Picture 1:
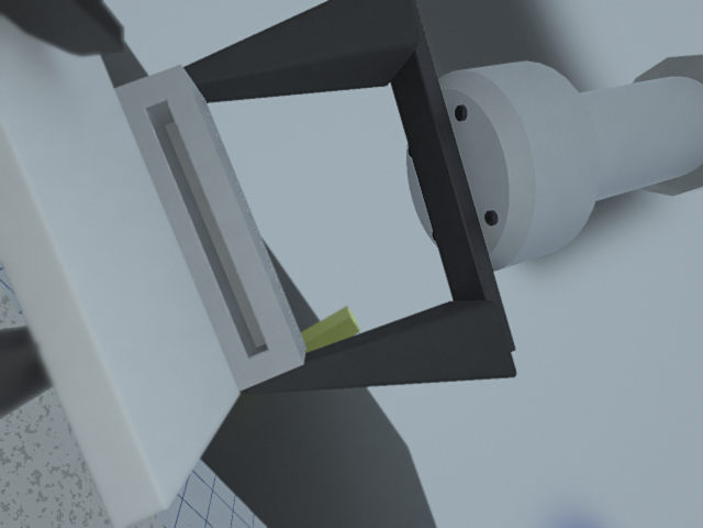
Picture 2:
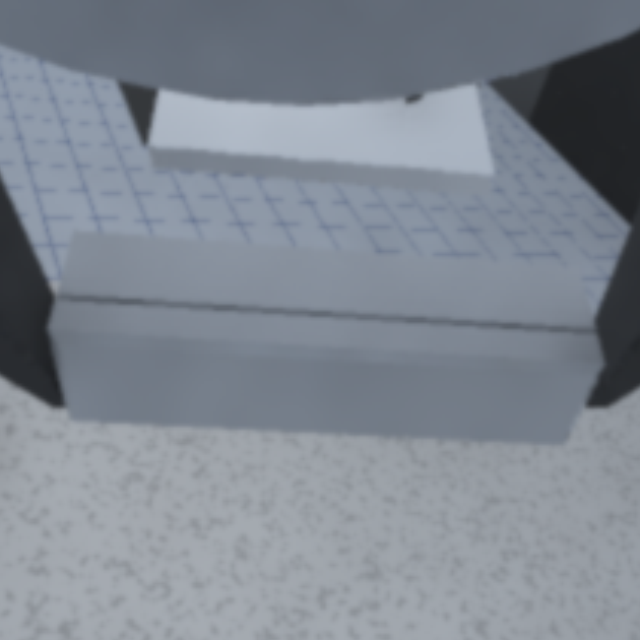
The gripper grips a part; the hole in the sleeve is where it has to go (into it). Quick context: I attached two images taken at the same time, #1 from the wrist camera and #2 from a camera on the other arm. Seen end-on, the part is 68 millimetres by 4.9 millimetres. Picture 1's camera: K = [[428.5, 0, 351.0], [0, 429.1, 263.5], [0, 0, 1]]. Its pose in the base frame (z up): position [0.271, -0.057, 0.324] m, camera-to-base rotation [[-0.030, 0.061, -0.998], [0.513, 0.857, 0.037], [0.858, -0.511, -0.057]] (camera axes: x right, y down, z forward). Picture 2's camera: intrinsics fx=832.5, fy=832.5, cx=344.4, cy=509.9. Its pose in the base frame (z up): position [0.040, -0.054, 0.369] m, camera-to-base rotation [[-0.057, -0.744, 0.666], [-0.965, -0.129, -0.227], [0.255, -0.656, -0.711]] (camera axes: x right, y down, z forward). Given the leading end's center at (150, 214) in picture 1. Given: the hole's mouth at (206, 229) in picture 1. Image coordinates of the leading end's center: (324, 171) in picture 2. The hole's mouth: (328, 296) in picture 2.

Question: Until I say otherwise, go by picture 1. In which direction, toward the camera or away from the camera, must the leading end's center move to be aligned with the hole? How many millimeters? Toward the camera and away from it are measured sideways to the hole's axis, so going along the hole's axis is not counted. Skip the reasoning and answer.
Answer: away, 0.2 mm
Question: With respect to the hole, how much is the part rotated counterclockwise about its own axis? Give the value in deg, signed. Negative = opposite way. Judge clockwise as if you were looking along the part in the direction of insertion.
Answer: 0
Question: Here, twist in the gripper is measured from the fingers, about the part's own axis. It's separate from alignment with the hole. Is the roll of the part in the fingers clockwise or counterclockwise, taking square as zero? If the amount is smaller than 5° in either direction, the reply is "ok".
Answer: counterclockwise
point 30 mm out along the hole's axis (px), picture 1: (163, 216)
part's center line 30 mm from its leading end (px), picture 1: (29, 178)
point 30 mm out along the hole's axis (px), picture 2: (325, 192)
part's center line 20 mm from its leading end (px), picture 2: (323, 116)
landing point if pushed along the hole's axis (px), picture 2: (326, 295)
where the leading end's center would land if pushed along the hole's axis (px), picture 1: (207, 230)
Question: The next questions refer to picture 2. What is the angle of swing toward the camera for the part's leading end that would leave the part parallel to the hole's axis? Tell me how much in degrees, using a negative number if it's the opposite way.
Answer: 0
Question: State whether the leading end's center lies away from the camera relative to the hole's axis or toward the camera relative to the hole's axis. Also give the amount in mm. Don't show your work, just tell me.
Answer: 0.0 mm
